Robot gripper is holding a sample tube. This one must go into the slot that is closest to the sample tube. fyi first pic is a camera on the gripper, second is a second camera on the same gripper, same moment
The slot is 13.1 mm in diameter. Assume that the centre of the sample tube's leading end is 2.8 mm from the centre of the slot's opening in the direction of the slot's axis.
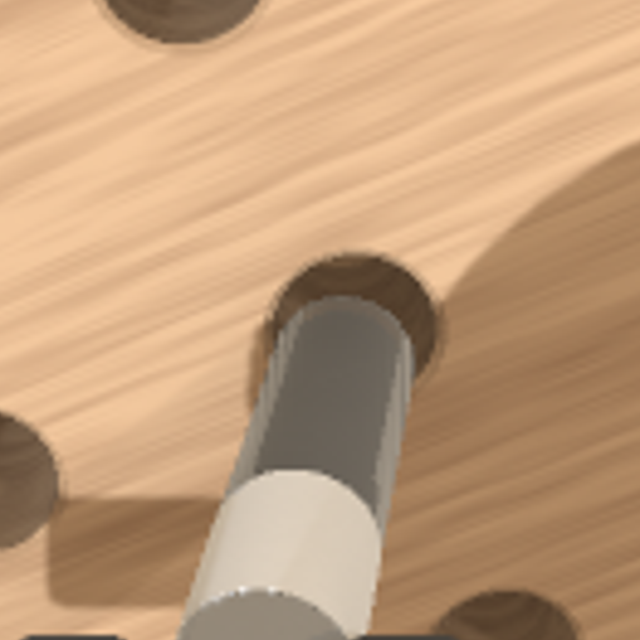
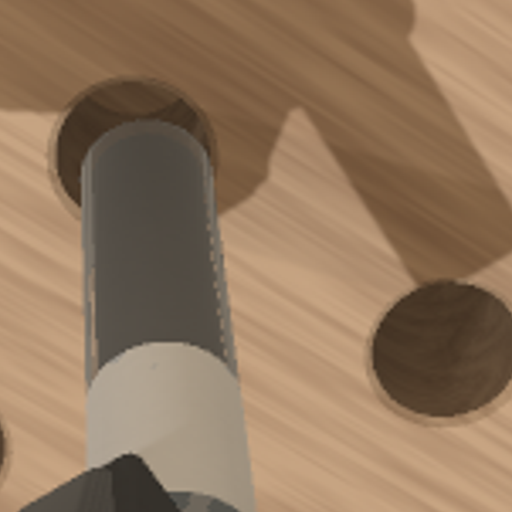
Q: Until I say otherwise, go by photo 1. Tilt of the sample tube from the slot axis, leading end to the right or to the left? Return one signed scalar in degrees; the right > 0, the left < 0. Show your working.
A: Leading end at (345,358)
30 mm back along its center line: (303,518)
If it were straight, that would be at (367,538)
The difference has a component of 60.2 px to the left
At about 15.03 px/mm, that's 60.2 / 15.03 = 4.0 mm
Its rear end leans asin(4.0 / 30) = 8° that way, so its leading end points to the right
Answer: 8
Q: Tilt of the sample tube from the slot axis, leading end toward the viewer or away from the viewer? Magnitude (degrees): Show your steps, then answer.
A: Leading end at (345,358)
30 mm back along its center line: (303,518)
If it were straight, that would be at (367,538)
The difference has a component of 25.5 px toward the viewer
At about 13.21 px/mm, that's 25.5 / 13.21 = 1.9 mm
Its rear end leans asin(1.9 / 30) = 4° that way, so its leading end points away from the viewer
Answer: away, 4°
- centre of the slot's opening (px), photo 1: (354,335)
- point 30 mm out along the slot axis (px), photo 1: (378,508)
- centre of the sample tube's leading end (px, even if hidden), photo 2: (146,173)
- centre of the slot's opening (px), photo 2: (132,158)
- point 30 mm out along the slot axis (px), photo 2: (129,299)
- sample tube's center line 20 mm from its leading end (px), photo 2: (155,299)
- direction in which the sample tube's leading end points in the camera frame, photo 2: [-0.02, -0.57, 0.82]
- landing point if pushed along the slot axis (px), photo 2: (146,162)
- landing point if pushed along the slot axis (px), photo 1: (343,344)
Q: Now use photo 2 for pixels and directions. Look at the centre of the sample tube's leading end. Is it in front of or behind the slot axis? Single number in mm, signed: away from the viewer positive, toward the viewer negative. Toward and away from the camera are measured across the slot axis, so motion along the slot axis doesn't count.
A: 0.3
